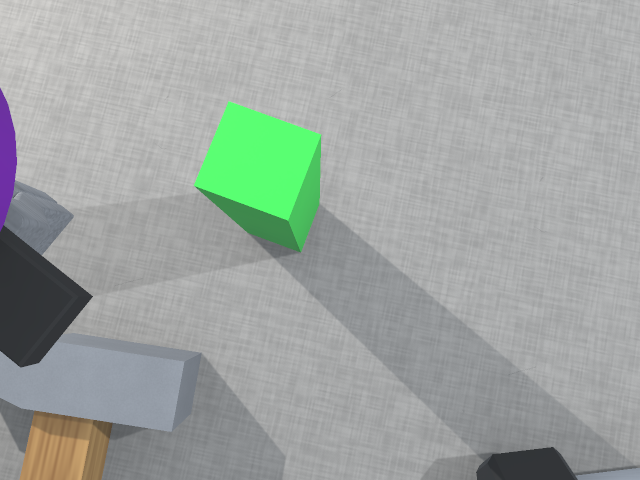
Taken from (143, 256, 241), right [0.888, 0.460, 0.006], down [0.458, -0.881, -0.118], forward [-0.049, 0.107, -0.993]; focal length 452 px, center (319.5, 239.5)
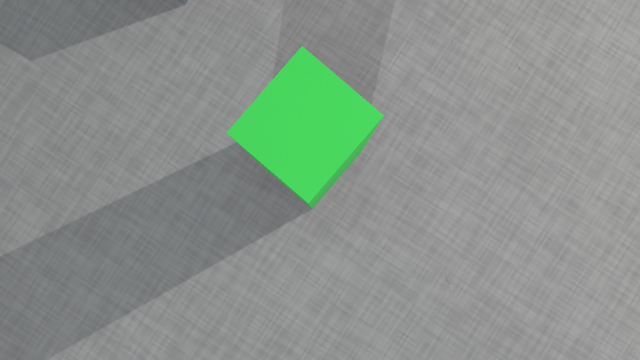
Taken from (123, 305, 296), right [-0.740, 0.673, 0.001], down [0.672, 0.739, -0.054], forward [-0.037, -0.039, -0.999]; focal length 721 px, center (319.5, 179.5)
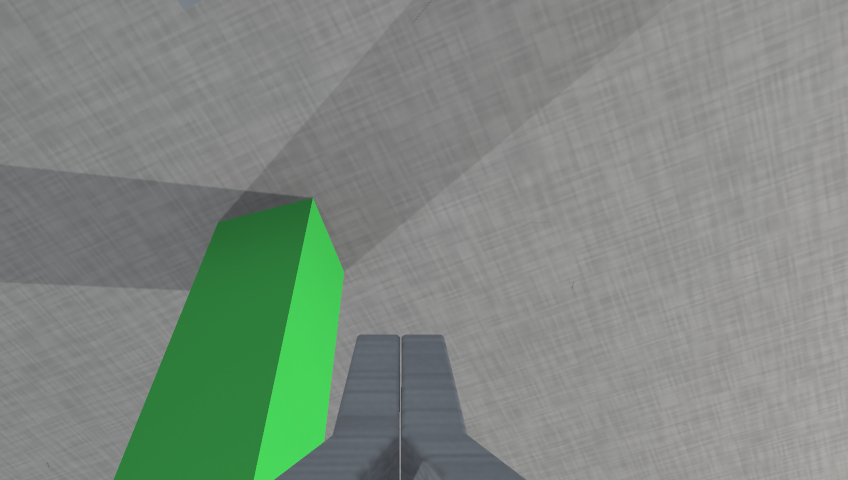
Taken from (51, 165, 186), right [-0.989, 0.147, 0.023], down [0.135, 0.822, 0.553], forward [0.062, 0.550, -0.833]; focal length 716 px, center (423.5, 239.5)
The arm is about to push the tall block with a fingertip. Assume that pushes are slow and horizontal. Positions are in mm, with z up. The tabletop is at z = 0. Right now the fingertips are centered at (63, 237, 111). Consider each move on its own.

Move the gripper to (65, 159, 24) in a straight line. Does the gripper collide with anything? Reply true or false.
true

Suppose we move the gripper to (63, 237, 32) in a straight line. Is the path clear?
Yes.

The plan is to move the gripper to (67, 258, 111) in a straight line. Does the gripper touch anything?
No.

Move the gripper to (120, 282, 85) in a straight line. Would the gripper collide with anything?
Yes

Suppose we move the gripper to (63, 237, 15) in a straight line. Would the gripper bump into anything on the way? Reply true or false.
false
